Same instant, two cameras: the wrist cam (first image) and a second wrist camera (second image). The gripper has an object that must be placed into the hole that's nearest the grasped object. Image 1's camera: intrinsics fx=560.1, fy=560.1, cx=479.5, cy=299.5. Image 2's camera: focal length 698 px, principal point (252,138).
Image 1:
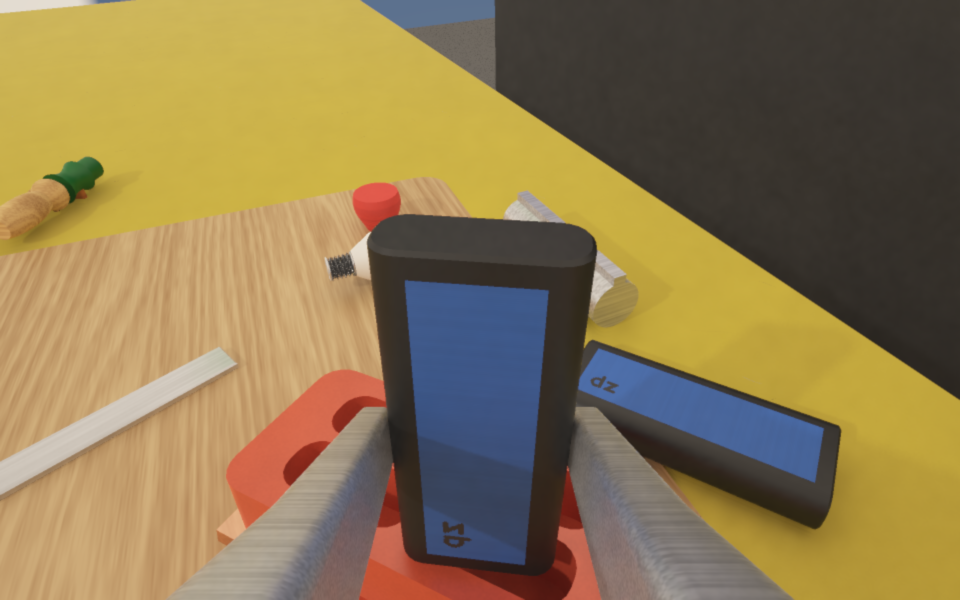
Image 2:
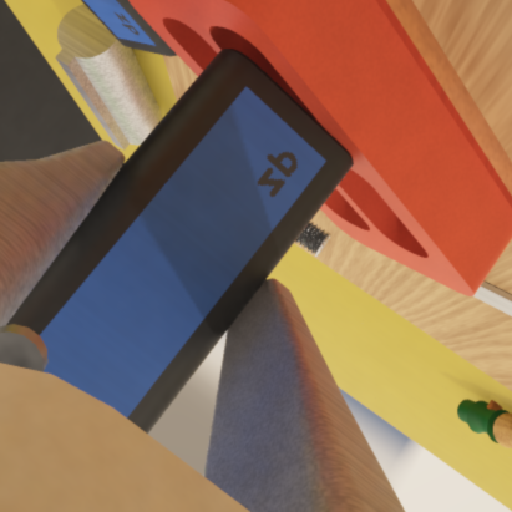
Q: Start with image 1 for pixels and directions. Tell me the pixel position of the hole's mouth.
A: (495,546)

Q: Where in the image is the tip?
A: (479,543)

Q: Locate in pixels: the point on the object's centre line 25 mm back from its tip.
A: (479,476)

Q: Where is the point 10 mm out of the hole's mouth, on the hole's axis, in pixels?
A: (495,521)

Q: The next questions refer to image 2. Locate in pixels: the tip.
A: (288,106)

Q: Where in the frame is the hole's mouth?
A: (276,93)

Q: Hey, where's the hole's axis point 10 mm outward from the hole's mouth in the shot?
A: (247,130)

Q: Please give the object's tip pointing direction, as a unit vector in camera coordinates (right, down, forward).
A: [0.62, -0.76, 0.21]

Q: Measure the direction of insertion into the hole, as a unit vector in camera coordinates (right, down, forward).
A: [0.61, -0.76, 0.21]

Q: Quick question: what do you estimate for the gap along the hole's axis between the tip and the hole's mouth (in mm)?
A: 0

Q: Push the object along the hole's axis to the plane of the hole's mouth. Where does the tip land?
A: (289,106)

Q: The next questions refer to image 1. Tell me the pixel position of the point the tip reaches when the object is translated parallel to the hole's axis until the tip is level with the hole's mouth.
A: (479,543)

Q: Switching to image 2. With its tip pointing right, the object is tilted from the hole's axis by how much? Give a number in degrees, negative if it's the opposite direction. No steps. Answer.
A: +0.2

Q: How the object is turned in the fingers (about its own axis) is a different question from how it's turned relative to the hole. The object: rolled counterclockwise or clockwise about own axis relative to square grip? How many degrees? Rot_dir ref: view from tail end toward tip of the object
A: 6.9° clockwise

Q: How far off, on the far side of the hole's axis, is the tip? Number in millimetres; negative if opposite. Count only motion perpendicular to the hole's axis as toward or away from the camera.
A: +1

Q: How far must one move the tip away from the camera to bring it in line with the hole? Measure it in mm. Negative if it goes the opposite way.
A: -1

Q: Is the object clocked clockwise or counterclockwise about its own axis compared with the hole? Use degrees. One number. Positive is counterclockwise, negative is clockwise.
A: +19.4

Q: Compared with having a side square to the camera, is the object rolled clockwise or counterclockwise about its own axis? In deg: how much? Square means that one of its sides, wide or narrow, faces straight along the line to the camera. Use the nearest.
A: 15.4° clockwise

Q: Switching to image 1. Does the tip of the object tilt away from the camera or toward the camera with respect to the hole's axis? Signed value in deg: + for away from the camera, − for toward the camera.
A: -0.2
